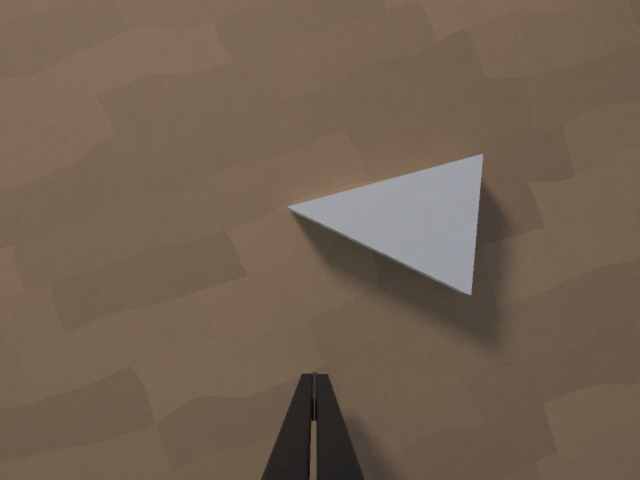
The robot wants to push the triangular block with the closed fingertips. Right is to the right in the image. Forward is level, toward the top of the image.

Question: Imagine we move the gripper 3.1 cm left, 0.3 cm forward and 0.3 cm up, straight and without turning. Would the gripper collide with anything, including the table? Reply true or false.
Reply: false
